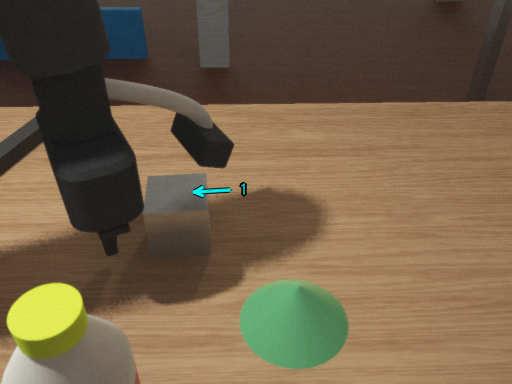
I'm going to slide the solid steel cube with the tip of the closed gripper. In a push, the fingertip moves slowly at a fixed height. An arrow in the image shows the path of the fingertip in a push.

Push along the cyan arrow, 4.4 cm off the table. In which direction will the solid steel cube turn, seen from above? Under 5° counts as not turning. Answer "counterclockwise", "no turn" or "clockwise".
counterclockwise
